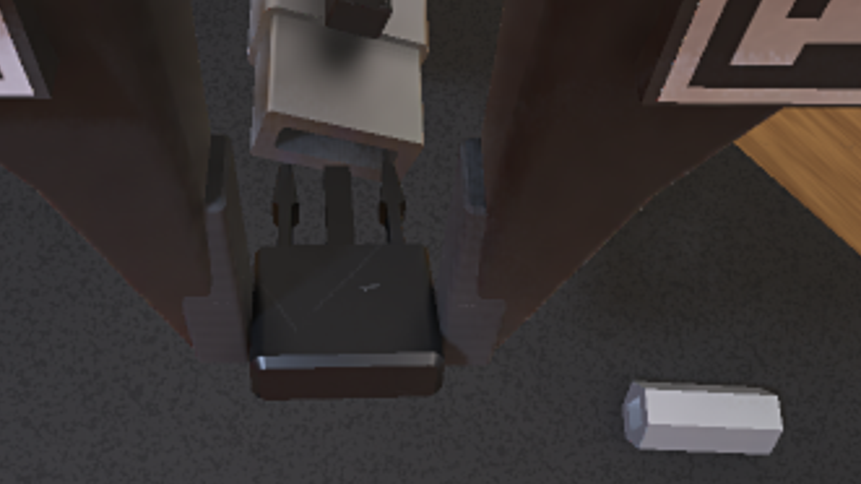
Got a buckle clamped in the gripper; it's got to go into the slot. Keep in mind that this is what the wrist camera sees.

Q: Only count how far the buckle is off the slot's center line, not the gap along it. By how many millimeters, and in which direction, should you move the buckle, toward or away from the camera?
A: 9.6 mm away from the camera
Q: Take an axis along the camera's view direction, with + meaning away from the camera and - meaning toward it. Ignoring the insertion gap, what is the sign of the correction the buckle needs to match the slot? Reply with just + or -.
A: +
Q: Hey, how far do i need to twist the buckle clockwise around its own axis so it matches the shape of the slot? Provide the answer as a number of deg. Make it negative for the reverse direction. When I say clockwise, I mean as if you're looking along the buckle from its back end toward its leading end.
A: 18.2
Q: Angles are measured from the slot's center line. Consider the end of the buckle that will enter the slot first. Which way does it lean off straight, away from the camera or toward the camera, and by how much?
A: Away from the camera, 18.4°
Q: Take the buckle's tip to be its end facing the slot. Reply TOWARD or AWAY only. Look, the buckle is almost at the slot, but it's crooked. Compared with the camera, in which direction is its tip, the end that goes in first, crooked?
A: AWAY
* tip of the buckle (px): (336, 175)
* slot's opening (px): (336, 149)
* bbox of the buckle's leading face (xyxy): [279, 162, 394, 189]
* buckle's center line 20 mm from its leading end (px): (341, 267)
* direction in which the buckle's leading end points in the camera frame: [-0.04, -0.69, 0.72]
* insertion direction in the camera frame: [0.00, -0.89, 0.46]
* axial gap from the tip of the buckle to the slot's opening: 11.9 mm
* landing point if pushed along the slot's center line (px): (337, 111)
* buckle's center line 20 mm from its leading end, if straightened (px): (335, 296)
